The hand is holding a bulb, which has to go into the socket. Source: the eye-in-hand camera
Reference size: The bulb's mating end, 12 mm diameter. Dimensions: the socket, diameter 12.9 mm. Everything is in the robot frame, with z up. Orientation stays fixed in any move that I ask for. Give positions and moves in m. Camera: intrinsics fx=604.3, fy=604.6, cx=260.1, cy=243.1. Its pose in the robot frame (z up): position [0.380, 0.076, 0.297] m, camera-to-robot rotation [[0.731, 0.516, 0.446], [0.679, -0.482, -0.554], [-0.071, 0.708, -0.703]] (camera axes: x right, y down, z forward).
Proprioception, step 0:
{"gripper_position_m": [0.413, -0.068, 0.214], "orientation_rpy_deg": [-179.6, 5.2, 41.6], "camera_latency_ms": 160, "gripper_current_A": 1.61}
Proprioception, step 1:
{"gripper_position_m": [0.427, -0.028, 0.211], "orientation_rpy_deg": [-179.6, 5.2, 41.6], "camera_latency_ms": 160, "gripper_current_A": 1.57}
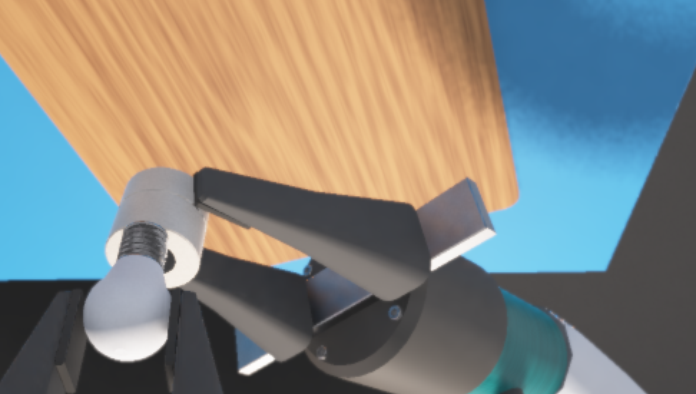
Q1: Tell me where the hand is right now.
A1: [0.427, -0.028, 0.211]
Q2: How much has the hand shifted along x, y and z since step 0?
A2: [0.014, 0.040, -0.003]
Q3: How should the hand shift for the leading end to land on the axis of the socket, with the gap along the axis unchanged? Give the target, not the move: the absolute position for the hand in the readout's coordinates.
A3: [0.433, -0.035, 0.211]
